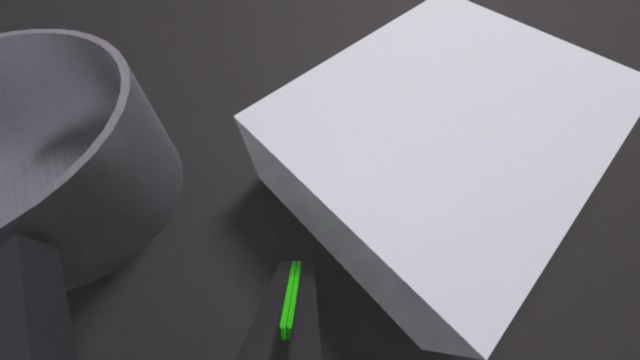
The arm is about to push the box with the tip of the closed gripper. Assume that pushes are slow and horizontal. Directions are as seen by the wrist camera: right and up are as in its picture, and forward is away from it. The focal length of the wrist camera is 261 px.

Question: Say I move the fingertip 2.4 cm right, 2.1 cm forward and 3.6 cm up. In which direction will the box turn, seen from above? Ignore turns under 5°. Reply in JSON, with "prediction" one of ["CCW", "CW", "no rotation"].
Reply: {"prediction": "CW"}

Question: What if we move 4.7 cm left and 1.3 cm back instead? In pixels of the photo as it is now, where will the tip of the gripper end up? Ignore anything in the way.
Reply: [177, 276]
